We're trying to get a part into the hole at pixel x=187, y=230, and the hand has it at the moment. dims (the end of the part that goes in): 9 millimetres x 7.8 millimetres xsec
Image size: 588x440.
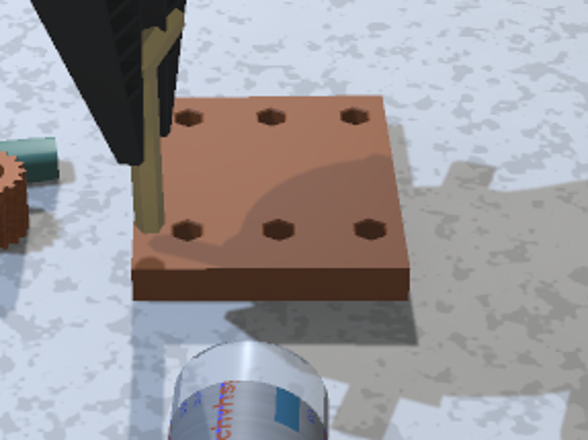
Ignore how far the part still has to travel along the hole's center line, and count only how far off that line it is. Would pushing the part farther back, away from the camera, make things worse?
No

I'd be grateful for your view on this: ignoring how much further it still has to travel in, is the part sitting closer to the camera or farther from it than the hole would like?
closer

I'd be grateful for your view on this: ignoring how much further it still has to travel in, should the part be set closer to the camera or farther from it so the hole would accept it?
farther

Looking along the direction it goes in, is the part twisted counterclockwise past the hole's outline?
No.

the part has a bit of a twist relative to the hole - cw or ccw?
cw

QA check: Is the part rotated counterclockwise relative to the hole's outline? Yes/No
No

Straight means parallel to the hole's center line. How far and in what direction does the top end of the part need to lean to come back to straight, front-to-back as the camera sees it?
8° away from the camera

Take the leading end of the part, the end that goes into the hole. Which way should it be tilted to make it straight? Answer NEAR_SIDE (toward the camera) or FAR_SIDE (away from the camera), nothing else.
NEAR_SIDE

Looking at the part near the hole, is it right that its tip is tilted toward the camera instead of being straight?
No

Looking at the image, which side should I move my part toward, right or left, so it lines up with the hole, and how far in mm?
Right, 11 mm

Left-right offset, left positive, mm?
11 mm

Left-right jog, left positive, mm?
-11 mm
